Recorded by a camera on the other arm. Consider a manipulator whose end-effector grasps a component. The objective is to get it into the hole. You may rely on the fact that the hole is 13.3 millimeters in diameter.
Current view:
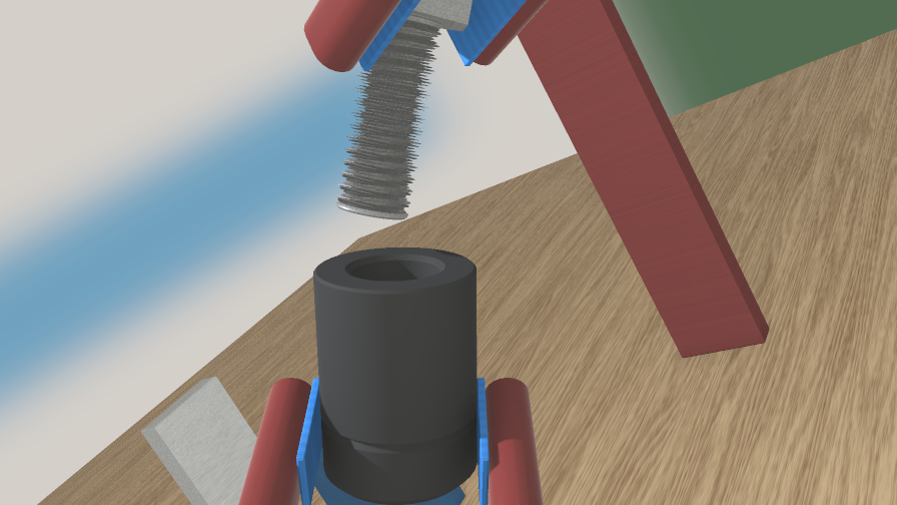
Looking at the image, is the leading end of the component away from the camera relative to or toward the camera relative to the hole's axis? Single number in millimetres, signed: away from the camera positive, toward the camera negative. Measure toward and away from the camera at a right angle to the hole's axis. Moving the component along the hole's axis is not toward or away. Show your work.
Tip at (371, 212), hole at (395, 266)
Gap along the axis ≈ 6.0 mm
Pushed straight in, it lands at (373, 248)
Its miss has a component of 18.8 px away from the camera
Scale that way ≈ 1.67 px/mm
Offset = 18.8 / 1.67 = 11.3 mm
Answer: +11.3

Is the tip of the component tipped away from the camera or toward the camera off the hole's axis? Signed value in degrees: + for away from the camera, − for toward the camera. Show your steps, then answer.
If it were straight, the component would be seen about 78° from end-on
It's seen about 83° from end-on
Its rear end leans 83 - 78 = 5° away from the camera, so its tip points toward the camera
Answer: -5

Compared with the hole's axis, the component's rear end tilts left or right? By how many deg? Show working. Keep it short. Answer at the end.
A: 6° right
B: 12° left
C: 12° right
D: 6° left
Tip at (371, 212)
20 mm back along its center line: (393, 86)
If it were straight, that would be at (367, 84)
The difference has a component of 26.4 px right
At about 6.48 px/mm, that's 26.4 / 6.48 = 4.1 mm
Its rear end leans asin(4.1 / 20) = 12° that way, so its tip points left
Answer: C

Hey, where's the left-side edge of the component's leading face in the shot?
(335, 206)

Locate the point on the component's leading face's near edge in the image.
(371, 217)

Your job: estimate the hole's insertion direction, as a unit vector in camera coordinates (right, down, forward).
[0.01, 0.97, 0.25]

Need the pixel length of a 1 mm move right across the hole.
6.7

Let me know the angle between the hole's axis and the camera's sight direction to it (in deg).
74°

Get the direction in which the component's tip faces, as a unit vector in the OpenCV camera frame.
[-0.18, 0.97, 0.15]

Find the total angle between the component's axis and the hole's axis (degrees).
13°
